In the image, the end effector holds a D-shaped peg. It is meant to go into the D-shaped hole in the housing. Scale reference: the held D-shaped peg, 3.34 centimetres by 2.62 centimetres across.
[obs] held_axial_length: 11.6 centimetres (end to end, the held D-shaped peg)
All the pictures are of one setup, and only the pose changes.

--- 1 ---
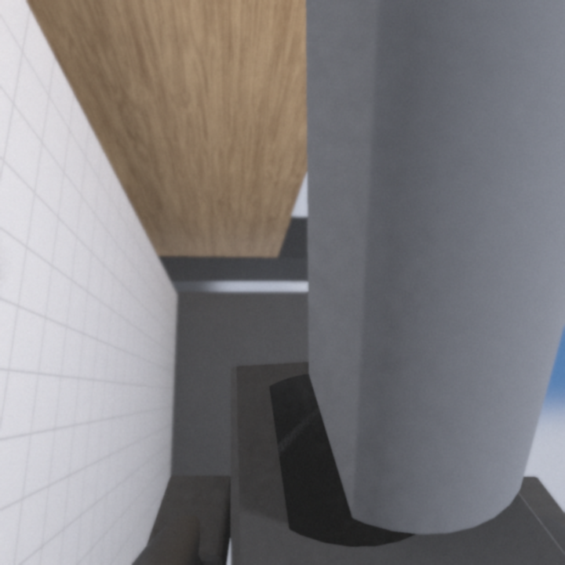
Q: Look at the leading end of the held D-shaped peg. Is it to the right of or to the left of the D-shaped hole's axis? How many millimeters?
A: right, 7 mm

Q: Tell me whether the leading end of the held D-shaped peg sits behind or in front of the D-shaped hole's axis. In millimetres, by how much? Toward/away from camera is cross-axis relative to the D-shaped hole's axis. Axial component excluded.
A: 0 mm

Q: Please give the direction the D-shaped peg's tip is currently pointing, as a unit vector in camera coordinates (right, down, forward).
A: [0.03, 0.92, 0.38]

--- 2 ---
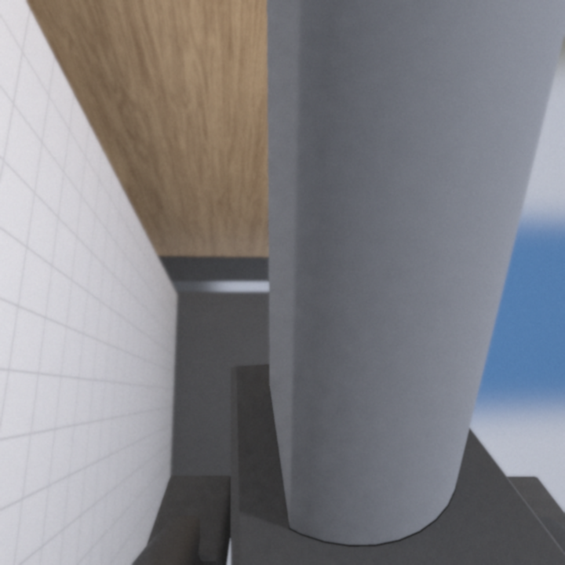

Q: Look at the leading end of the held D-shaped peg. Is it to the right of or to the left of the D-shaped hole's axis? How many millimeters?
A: 0 mm

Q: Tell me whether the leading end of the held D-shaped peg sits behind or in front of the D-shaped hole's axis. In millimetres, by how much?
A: 0 mm

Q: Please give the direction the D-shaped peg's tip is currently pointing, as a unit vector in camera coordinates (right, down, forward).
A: [0.00, 0.92, 0.39]

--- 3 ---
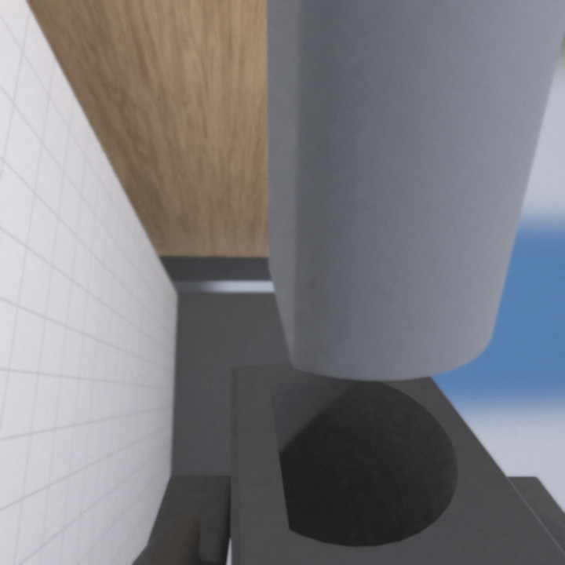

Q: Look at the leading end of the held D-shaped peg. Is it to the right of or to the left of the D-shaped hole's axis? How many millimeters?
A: 0 mm

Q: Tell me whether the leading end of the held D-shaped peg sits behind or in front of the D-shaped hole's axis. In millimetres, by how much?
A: 0 mm

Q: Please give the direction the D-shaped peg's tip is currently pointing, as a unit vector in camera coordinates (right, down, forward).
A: [0.00, 0.92, 0.39]

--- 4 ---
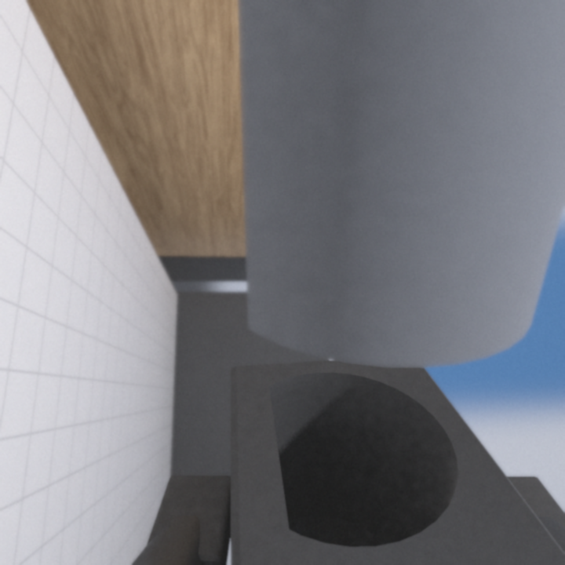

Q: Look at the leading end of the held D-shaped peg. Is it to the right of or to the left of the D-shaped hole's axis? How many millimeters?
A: right, 2 mm

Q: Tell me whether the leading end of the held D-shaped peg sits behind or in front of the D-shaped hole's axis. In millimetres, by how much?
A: in front, 4 mm

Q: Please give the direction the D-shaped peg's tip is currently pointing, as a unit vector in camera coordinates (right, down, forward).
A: [0.00, 0.92, 0.39]

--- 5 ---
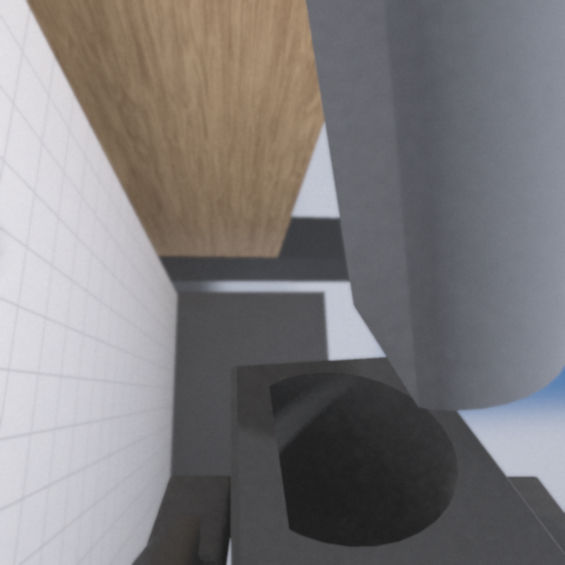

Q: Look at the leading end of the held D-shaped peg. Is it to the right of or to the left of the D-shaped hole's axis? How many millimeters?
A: right, 12 mm

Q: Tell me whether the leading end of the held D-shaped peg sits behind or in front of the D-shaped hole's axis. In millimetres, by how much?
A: behind, 12 mm

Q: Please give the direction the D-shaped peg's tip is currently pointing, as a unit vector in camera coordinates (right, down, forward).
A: [0.21, 0.88, 0.43]

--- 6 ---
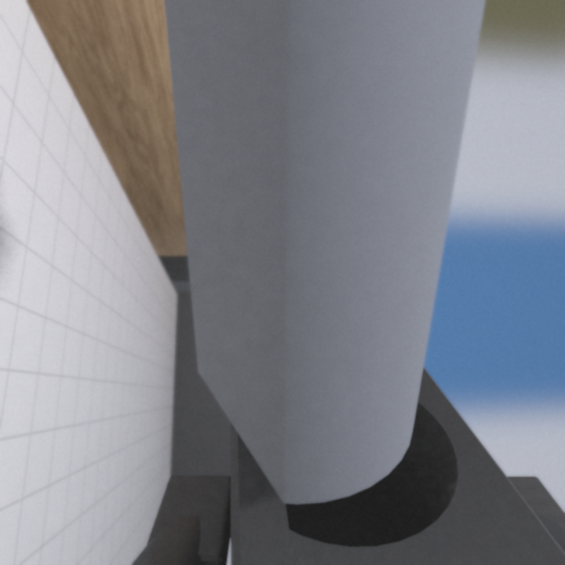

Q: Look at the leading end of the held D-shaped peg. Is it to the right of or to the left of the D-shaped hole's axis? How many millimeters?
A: left, 7 mm

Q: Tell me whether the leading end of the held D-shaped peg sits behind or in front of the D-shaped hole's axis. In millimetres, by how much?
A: in front, 1 mm

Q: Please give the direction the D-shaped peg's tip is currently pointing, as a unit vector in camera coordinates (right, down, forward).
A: [0.00, 0.92, 0.39]

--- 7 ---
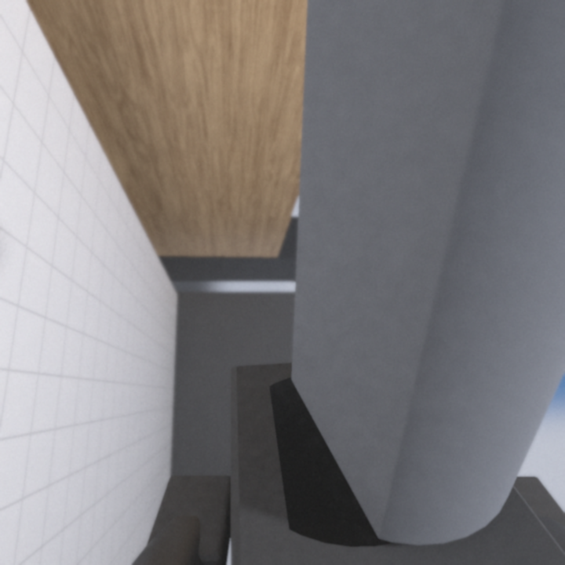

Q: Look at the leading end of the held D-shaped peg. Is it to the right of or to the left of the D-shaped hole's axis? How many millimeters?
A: right, 6 mm

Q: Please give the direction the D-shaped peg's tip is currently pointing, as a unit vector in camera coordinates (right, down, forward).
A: [-0.02, 0.88, 0.47]

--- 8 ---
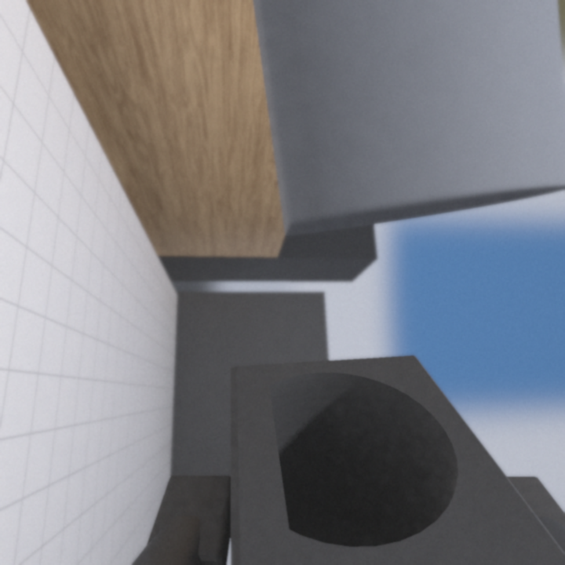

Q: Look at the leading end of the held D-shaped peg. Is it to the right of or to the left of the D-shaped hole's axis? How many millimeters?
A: right, 2 mm

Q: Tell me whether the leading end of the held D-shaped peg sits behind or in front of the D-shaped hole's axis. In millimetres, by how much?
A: in front, 6 mm

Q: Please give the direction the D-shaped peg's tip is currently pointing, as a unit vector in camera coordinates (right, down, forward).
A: [0.14, 0.99, 0.08]
